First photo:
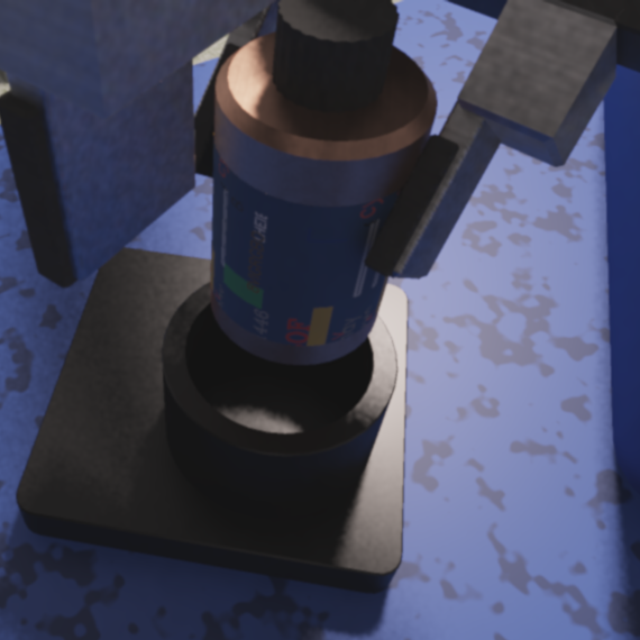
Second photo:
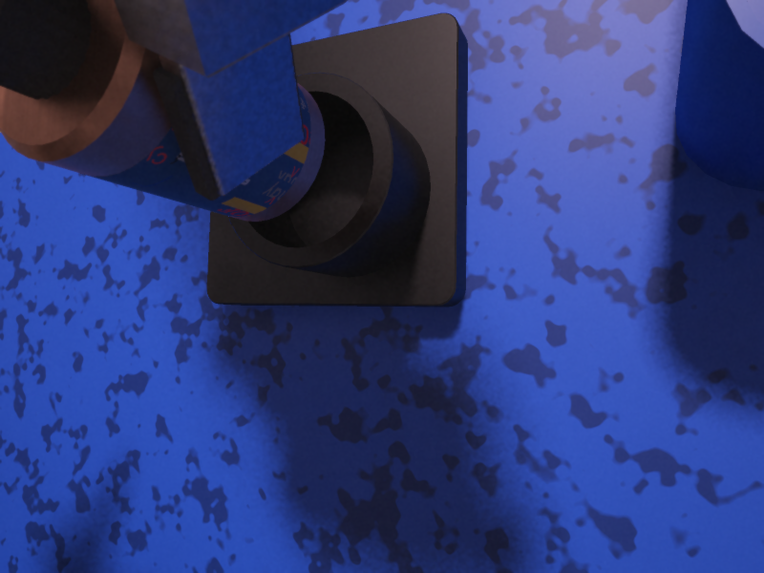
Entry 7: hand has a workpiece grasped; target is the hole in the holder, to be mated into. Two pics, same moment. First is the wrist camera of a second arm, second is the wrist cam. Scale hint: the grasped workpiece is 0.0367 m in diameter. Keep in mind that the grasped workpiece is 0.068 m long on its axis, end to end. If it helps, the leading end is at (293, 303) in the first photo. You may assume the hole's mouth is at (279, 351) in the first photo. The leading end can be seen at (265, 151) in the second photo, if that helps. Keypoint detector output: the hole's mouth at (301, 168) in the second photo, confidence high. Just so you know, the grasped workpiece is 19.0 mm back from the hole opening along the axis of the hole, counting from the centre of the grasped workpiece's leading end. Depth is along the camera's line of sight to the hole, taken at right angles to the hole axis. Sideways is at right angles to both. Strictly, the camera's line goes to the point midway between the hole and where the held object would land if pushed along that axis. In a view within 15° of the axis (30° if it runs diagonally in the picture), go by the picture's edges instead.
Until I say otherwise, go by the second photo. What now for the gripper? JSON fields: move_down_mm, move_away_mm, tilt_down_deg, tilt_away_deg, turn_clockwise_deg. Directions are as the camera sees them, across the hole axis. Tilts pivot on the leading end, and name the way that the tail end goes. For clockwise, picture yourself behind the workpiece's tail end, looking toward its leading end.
{"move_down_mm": -0.1, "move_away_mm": 1.7, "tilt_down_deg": 0, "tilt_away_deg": 0, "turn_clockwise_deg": 0}
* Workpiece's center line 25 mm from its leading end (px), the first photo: (306, 219)
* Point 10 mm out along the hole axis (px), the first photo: (283, 325)
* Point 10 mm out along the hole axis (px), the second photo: (281, 158)
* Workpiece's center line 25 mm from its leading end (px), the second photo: (193, 115)
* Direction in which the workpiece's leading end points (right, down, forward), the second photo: [0.39, 0.08, 0.92]
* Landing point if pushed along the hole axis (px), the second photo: (305, 171)
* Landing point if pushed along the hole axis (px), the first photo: (285, 355)
